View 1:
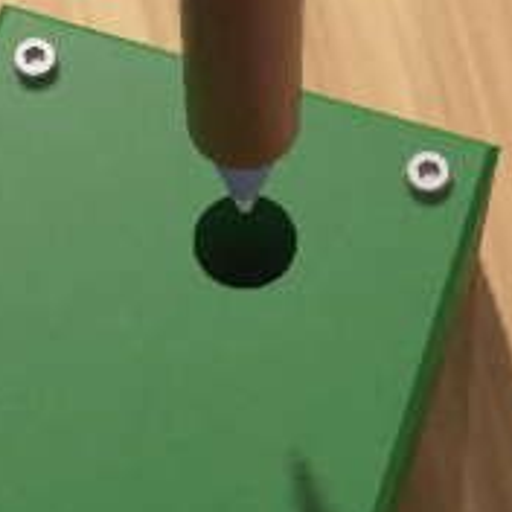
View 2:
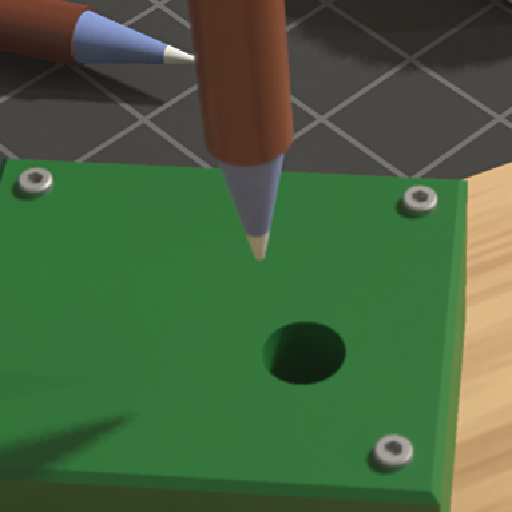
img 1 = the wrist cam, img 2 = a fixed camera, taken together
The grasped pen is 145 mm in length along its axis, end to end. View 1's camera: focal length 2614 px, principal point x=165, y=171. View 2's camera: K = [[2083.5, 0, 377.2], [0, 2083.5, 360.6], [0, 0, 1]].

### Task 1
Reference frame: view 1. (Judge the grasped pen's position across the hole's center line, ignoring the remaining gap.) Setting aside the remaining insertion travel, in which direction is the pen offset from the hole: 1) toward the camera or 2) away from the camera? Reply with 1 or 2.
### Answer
1
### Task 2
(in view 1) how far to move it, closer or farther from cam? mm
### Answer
farther, 4.0 mm
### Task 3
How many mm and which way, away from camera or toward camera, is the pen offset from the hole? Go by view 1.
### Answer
4.0 mm toward the camera.
